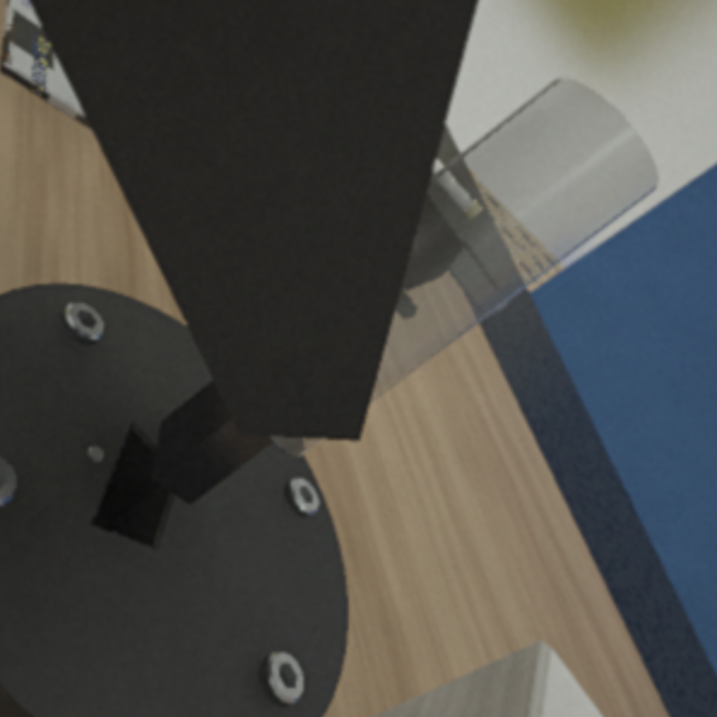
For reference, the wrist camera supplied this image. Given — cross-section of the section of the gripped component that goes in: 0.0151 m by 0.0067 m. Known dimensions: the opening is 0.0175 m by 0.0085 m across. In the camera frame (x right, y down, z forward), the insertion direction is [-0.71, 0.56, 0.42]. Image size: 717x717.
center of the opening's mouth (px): (142,489)
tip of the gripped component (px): (173,465)
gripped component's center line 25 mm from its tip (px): (322,350)
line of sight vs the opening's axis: 48.3 deg
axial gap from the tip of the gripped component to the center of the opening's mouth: 3.2 mm
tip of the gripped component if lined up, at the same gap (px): (157,477)
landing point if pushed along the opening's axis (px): (157,477)

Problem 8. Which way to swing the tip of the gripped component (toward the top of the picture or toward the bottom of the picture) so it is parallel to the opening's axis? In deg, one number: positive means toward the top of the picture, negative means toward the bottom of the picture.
+0.5

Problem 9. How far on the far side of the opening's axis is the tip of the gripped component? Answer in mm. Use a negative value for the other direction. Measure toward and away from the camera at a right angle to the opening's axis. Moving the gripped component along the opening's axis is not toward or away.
+3.8

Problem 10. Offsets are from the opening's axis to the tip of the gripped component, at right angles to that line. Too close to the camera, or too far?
Too far.

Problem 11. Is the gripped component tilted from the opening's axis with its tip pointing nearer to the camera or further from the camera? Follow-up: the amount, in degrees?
17.4 deg nearer
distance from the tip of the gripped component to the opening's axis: 3.8 mm
